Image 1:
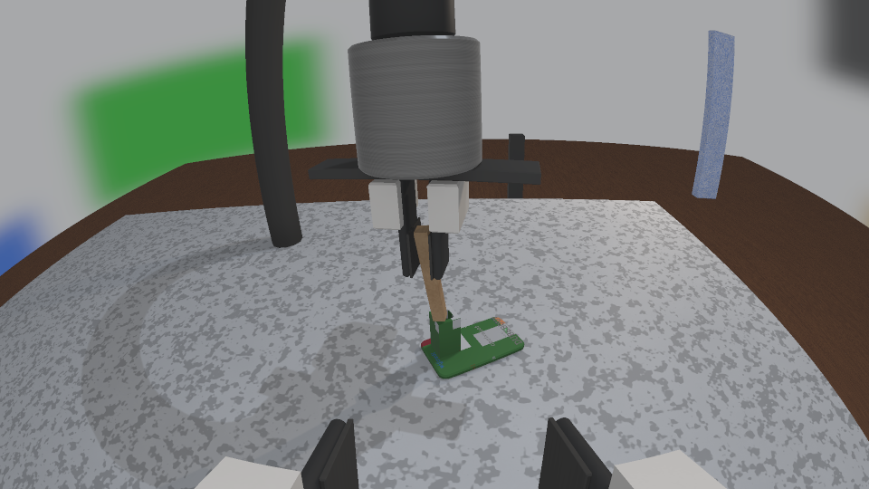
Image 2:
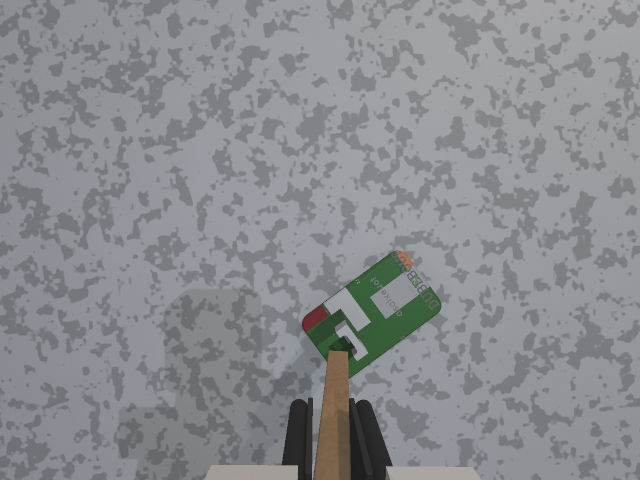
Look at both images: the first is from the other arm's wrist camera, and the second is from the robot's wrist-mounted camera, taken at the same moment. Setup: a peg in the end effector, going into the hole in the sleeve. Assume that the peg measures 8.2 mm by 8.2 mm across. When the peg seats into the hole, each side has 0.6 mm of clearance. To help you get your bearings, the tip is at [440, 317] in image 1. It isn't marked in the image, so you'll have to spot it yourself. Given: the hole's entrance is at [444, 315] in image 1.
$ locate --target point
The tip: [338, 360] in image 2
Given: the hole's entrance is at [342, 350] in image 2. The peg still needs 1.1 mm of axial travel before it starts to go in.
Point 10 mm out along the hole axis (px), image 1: [444, 302]
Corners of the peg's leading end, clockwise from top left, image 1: [435, 312], [447, 312], [445, 321], [432, 321]
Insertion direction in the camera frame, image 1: [0.04, 0.89, 0.45]
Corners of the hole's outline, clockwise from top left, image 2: [327, 347], [345, 334], [358, 352], [340, 365]
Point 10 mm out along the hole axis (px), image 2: [345, 359]
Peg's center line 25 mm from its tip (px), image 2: [336, 396]
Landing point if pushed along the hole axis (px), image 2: [337, 359]
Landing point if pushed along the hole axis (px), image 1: [440, 318]
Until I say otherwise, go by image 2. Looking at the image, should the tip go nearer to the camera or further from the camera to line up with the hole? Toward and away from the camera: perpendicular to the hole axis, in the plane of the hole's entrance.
Nearer
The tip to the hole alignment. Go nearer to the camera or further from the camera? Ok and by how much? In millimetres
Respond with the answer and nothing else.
3.3 mm nearer
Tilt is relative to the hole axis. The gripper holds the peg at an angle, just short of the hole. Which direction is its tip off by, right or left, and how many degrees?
Right, 7 degrees
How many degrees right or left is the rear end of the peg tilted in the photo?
7° left.
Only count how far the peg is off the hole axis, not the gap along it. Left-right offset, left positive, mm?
2.9 mm
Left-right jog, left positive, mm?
-2.9 mm
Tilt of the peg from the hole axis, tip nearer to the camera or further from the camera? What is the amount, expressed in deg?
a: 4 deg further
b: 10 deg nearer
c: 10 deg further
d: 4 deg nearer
d
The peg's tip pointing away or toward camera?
toward
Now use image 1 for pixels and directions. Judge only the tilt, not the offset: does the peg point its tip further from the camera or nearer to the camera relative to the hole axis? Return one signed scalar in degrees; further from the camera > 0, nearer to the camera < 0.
4
